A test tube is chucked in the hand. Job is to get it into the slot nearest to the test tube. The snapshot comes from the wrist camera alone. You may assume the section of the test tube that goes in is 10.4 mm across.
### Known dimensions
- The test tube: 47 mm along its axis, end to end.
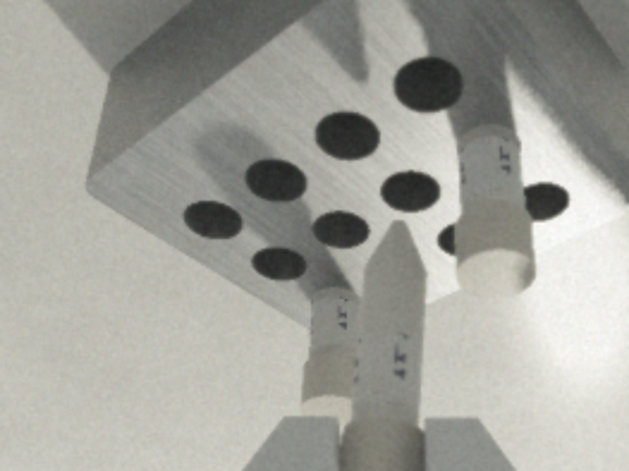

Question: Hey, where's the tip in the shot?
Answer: (399, 223)
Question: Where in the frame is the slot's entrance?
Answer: (410, 192)
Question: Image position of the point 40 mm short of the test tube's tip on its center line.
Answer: (382, 450)
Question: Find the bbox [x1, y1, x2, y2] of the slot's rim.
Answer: [380, 170, 441, 212]
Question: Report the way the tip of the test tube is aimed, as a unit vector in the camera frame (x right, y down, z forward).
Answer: [0.05, -0.93, 0.36]
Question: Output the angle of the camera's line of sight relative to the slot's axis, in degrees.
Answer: 48°
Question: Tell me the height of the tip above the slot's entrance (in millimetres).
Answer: 11.8 mm
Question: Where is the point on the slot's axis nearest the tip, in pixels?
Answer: (410, 244)
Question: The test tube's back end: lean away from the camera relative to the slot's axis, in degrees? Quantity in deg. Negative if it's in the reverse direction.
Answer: +6
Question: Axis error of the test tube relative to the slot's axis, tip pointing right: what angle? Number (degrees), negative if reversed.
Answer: +3
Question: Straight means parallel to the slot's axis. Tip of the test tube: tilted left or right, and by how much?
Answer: Right by 3°
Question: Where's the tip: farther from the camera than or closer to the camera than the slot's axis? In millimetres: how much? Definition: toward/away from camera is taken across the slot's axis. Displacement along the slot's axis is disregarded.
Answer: closer, 5.4 mm
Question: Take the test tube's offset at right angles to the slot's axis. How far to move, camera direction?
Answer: 5.4 mm away from the camera.
